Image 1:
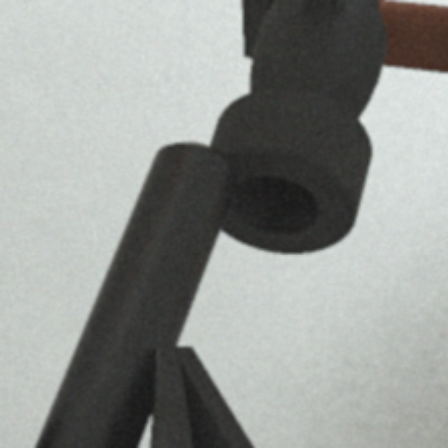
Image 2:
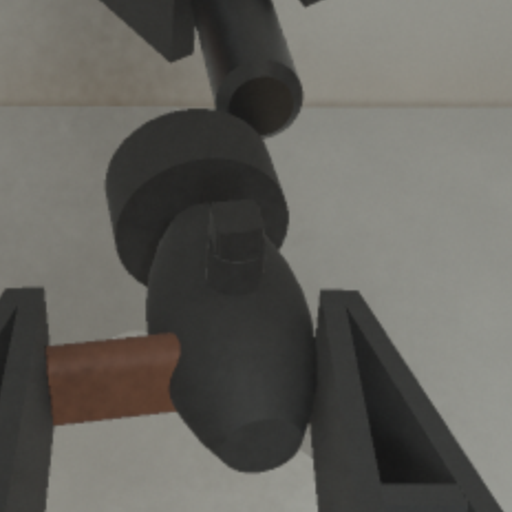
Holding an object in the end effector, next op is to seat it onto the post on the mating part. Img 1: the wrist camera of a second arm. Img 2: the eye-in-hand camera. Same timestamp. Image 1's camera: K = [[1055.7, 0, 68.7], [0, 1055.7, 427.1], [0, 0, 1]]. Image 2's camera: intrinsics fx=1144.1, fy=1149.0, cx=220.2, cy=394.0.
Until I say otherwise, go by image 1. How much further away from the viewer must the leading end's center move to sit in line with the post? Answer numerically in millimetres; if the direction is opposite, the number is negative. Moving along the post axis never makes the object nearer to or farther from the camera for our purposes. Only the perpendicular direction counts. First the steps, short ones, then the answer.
Image 1: leading end at (274, 206), post at (199, 162)
Image 2: leading end at (188, 179), post at (261, 106)
Let g be the gap along the axis, d the offset away from image 1's camera, and s the offset to the right in image 1
s ≈ 8.7 mm
In image 1 it looks -1.3 mm out along the axis: 0.83 g - 0.56 d + 0.03 s = -1.3
In image 2 it looks 4.6 mm out along the axis: 0.52 g + 0.85 d - 0.05 s = 4.6
Solving: g = 1.5 mm, d = 5.0 mm
=> -5.0
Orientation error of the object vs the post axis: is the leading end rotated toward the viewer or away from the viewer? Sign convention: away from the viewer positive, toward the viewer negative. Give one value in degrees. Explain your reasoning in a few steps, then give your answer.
Leading end at (274, 206)
20 mm back along its center line: (315, 66)
If it were straight, that would be at (327, 59)
The difference has a component of 10.3 px away from the viewer
At about 6.32 px/mm, that's 10.3 / 6.32 = 1.6 mm
Its tail end leans asin(1.6 / 20) = 5° that way, so its leading end points toward the viewer
=> -5
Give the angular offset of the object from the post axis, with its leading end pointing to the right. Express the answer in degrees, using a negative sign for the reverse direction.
3
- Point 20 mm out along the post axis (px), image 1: (258, 12)
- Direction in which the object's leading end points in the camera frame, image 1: [-0.31, 0.87, -0.40]
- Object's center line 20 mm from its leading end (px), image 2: (225, 316)
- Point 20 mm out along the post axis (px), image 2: (296, 226)
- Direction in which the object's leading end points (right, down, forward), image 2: [-0.19, -0.73, 0.65]
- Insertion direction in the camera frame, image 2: [-0.13, -0.69, 0.71]
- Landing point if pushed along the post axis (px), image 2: (186, 171)
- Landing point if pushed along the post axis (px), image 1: (270, 217)
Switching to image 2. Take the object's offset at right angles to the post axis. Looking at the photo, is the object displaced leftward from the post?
Yes
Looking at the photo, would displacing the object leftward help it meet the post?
No
